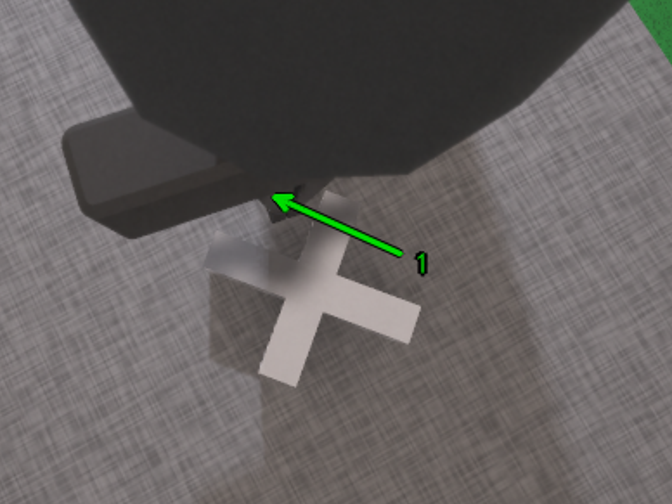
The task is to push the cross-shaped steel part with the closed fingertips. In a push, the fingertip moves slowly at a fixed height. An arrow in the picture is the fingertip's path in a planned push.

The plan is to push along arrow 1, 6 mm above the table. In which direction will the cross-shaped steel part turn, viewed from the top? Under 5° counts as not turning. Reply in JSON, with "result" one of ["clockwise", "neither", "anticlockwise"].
{"result": "anticlockwise"}
